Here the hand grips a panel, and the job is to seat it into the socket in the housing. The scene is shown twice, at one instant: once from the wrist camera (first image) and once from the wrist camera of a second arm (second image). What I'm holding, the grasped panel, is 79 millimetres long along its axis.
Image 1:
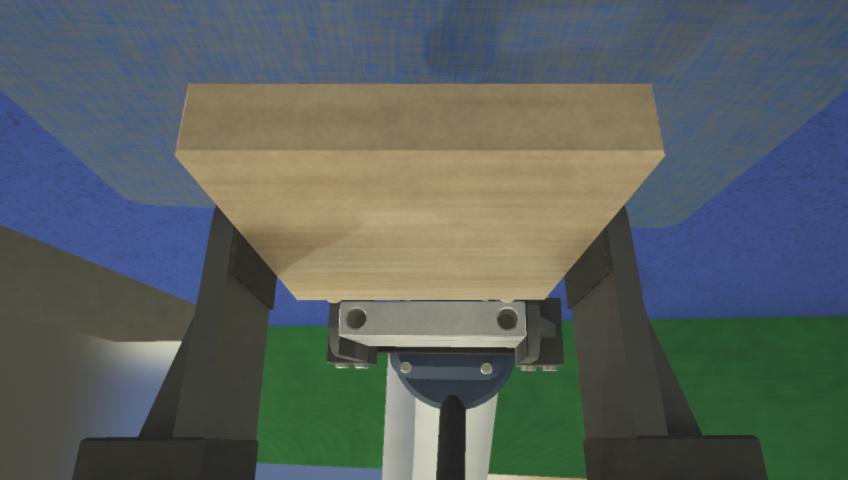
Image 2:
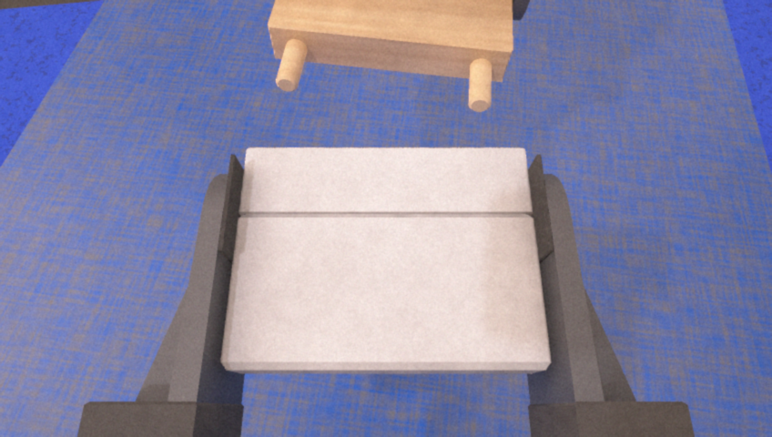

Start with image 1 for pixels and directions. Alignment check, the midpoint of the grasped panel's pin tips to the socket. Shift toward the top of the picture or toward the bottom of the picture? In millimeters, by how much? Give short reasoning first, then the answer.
Leading end at (420, 294), socket at (430, 318)
Gap along the axis ≈ 19.3 mm
Pushed straight in, it lands at (428, 304)
Its miss has a component of 13.7 px toward the top of the picture
Scale that way ≈ 3.33 px/mm
Offset = 13.7 / 3.33 = 4.1 mm
So: Down, 4.1 mm
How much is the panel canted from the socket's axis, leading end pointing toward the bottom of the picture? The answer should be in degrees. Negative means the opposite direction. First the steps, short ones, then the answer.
Leading end at (420, 294)
50 mm back along its center line: (420, 216)
If it were straight, that would be at (388, 245)
The difference has a component of 29.2 px toward the top of the picture
At about 5.52 px/mm, that's 29.2 / 5.52 = 5.3 mm
Its rear end leans asin(5.3 / 50) = 6° that way, so its leading end points toward the bottom of the picture
So: 6
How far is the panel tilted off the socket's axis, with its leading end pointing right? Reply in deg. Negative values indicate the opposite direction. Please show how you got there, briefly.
Leading end at (420, 294)
50 mm back along its center line: (420, 216)
If it were straight, that would be at (388, 245)
The difference has a component of 31.9 px right
At about 5.71 px/mm, that's 31.9 / 5.71 = 5.6 mm
Its rear end leans asin(5.6 / 50) = 6° that way, so its leading end points left
So: -6
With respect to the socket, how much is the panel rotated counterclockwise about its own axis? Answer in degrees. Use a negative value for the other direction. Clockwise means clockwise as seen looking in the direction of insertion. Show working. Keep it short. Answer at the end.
Across its leading end, its midline runs from (325, 294) to (516, 293)
Matched to the socket, that would run from (325, 292) to (516, 296)
So it's rolled about 1° counterclockwise
So: 1
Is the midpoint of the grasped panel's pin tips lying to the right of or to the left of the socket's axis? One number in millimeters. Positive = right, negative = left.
-0.7
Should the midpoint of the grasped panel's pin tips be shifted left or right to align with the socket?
Right
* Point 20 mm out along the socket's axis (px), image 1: (423, 309)
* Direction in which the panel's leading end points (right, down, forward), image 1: [-0.01, 0.36, 0.93]
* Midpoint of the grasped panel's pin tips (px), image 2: (382, 95)
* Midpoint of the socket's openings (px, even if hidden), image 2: (385, 159)
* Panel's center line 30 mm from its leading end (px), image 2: (395, 9)
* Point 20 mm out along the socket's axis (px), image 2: (385, 81)
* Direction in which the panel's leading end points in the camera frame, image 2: [-0.11, 0.88, -0.46]
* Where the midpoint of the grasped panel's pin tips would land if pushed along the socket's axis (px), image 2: (382, 169)
